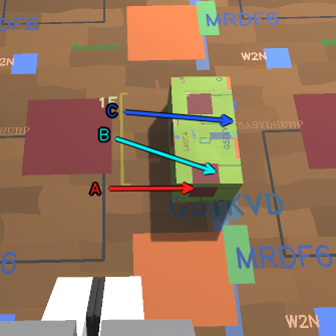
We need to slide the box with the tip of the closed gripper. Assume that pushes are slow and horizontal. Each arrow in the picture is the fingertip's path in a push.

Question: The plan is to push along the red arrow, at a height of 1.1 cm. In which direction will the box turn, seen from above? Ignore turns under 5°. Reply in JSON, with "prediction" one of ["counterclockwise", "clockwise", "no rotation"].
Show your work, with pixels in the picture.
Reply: The push goes from (110, 188) to (191, 188).
In the picture, it goes mostly right.
The center of mass is at (201, 139). Projected to the push's height, it's at (199, 143).
The push's line passes below the center of mass.
Pushing right, below the center of mass, turns it counterclockwise.
Answer: {"prediction": "counterclockwise"}
